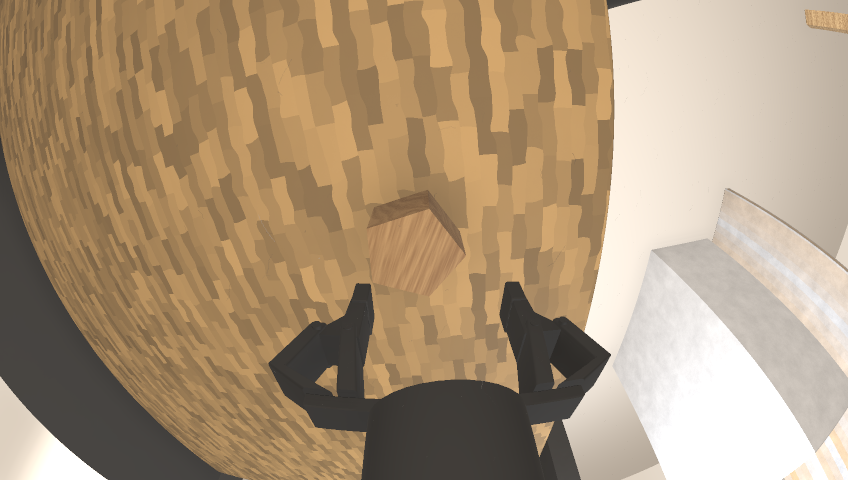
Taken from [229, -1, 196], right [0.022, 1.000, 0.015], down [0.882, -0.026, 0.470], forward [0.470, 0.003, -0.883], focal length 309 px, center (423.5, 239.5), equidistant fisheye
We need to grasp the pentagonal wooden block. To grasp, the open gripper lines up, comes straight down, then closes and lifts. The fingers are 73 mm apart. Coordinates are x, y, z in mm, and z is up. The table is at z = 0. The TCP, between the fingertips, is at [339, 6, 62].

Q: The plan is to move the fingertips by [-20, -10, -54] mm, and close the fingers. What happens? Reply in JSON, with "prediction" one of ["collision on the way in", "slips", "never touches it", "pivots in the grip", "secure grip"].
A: {"prediction": "secure grip"}

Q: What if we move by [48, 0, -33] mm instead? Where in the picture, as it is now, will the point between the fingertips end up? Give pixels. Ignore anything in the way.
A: [435, 322]

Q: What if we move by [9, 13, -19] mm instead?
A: [456, 292]

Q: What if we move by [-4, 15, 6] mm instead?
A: [466, 300]

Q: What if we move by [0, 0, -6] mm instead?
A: [437, 293]
